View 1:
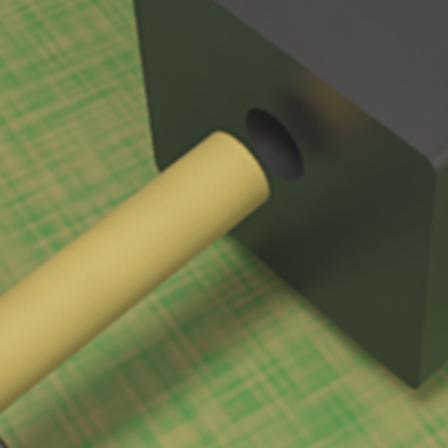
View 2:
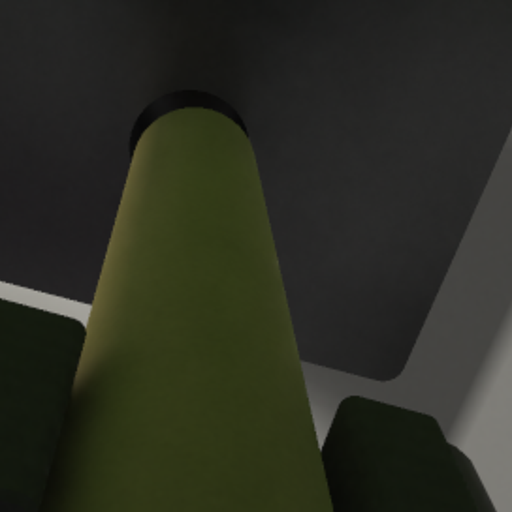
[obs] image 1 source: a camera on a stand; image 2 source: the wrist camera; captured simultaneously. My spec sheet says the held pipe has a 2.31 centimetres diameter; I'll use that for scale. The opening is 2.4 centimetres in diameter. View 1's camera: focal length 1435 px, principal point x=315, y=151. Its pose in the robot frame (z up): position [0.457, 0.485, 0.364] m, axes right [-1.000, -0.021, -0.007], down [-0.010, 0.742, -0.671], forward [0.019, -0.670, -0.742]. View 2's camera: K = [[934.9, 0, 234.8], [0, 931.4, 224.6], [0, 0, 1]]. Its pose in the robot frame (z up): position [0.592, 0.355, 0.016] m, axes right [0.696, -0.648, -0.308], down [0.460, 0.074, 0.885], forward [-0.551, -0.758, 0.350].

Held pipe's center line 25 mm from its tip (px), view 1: x=170, y=221

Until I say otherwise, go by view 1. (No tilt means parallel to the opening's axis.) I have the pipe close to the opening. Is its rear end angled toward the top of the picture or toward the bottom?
Bottom
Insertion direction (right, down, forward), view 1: [0.73, -0.51, 0.46]
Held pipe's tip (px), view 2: x=194, y=168

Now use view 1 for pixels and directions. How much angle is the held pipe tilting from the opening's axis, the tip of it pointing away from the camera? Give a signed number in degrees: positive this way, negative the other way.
-2

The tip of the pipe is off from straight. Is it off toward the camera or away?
toward
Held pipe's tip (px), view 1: x=239, y=167
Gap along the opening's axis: 12 mm
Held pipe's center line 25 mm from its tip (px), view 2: x=193, y=208
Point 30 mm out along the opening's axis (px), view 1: x=191, y=203
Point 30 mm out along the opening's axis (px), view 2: x=188, y=202
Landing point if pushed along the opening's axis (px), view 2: x=194, y=148
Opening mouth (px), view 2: x=189, y=148

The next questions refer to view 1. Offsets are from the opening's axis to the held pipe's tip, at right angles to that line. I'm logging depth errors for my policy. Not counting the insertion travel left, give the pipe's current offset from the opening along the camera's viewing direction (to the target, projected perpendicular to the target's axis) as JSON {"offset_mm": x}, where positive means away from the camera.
{"offset_mm": 1}

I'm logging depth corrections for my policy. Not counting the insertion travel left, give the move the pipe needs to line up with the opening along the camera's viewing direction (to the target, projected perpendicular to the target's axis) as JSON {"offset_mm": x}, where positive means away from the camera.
{"offset_mm": -1}
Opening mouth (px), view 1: x=274, y=145
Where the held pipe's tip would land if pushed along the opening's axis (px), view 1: x=272, y=144
